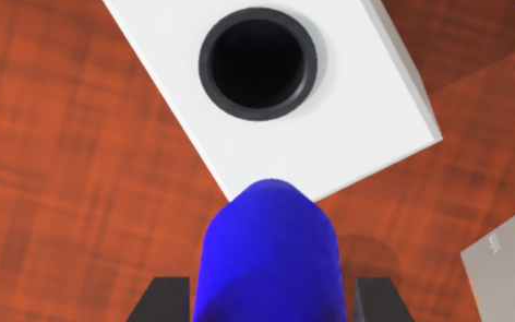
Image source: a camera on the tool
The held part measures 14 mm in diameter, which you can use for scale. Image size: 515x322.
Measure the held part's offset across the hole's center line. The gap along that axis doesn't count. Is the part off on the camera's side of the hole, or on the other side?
the other side

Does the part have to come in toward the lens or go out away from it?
in

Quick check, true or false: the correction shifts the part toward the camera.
True

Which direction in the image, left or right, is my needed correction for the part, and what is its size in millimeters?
Left, 2.8 mm
